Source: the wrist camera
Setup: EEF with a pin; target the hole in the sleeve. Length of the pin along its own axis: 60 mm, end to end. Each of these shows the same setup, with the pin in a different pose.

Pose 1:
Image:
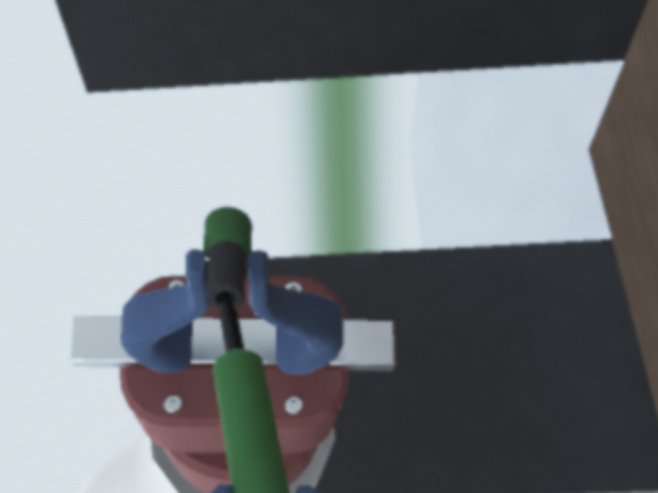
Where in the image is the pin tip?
[225, 294]
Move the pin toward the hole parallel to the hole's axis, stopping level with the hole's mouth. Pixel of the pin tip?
[225, 294]
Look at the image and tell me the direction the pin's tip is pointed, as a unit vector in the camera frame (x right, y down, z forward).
[-0.18, -0.82, 0.55]

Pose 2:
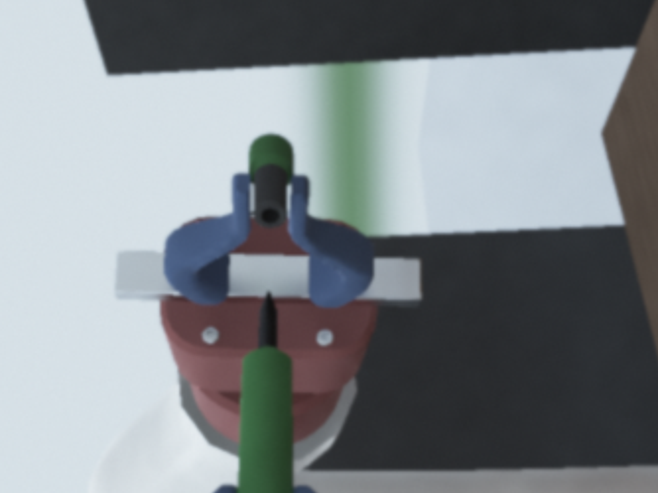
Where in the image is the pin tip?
[268, 291]
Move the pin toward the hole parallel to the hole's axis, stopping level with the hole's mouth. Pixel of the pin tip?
[270, 216]
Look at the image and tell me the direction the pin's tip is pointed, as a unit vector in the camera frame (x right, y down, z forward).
[0.00, -0.84, 0.55]

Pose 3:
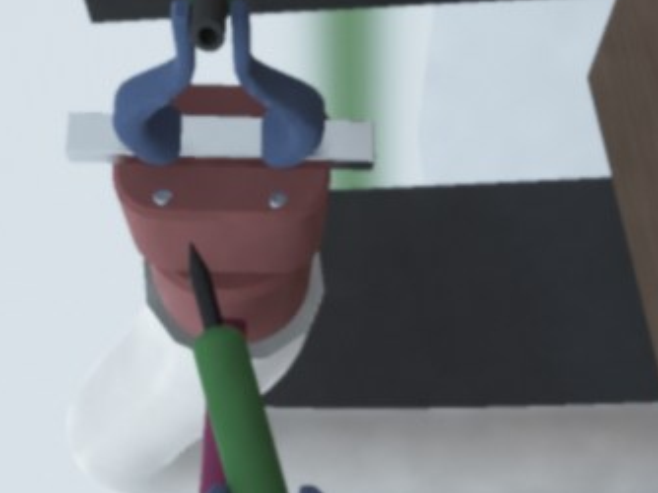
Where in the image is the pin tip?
[190, 243]
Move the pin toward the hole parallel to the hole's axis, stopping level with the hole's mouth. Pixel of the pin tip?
[209, 47]
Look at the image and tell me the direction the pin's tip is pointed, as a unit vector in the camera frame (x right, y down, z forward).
[-0.27, -0.95, 0.13]

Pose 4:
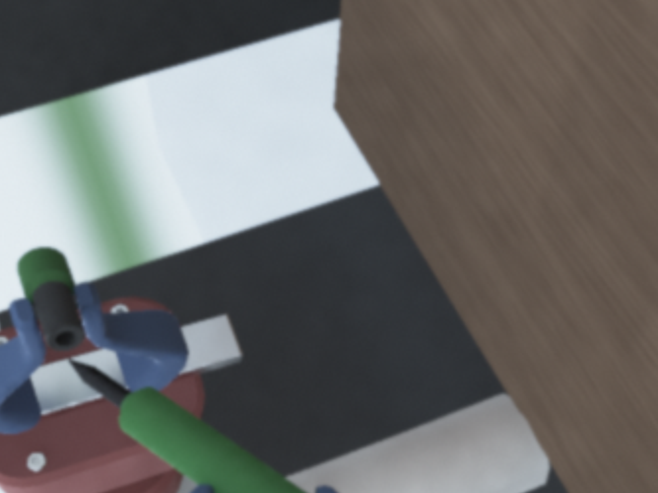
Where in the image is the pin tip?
[69, 360]
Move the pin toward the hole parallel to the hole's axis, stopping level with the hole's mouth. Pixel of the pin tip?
[60, 333]
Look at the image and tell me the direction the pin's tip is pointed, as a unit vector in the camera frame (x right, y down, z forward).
[-0.78, -0.51, 0.35]

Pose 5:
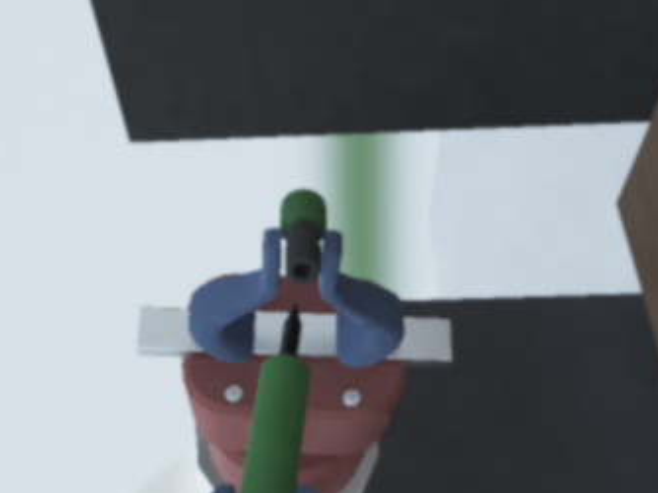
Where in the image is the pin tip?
[295, 305]
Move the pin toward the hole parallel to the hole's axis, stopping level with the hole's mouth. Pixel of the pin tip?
[296, 277]
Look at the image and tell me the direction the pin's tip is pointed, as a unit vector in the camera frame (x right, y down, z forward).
[0.11, -0.78, 0.61]

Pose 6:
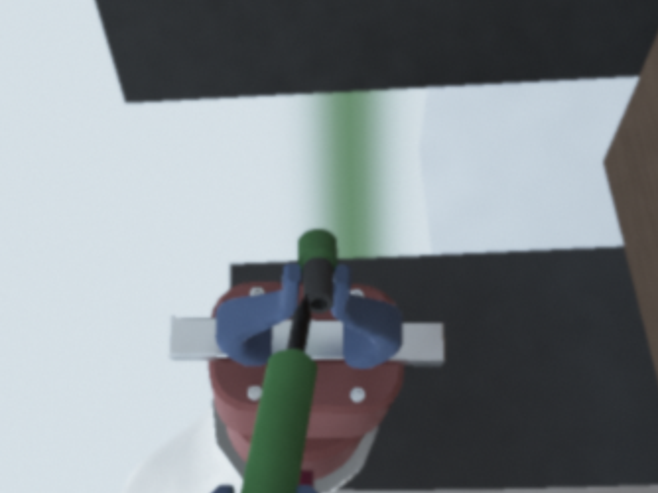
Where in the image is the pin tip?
[306, 294]
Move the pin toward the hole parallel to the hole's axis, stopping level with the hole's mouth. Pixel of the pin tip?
[304, 215]
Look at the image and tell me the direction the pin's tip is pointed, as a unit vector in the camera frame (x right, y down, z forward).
[0.15, -0.82, 0.55]

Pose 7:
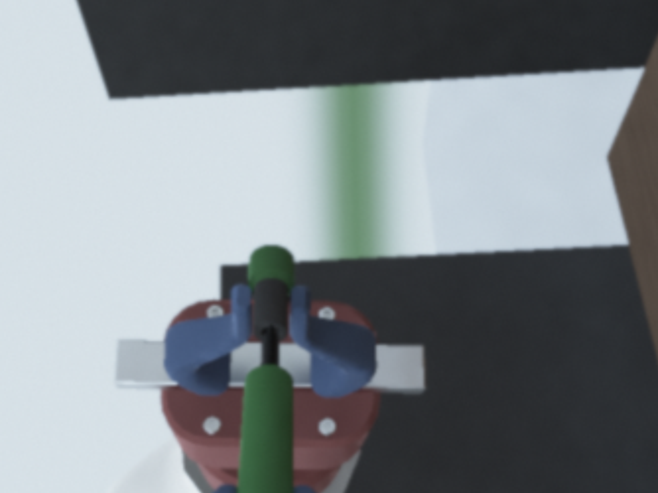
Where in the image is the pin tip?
[271, 325]
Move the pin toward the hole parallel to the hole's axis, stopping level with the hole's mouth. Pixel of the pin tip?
[271, 324]
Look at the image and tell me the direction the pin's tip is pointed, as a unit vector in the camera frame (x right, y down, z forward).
[0.00, -0.70, 0.71]

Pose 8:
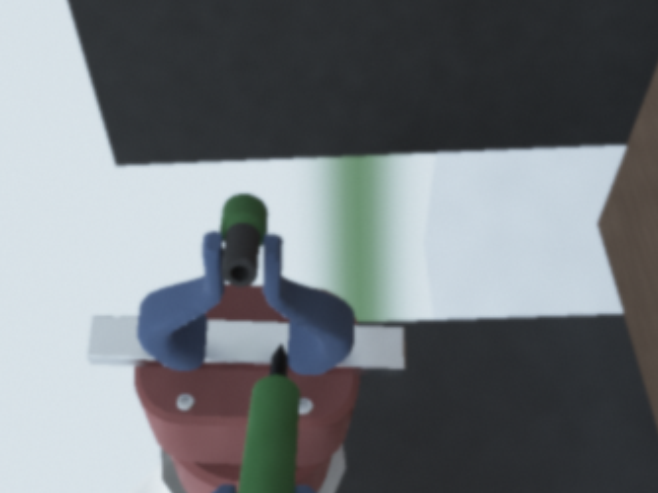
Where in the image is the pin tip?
[281, 344]
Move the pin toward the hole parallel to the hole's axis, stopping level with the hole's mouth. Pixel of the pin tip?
[282, 319]
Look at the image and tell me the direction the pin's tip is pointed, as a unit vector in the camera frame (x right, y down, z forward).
[0.05, -0.62, 0.78]
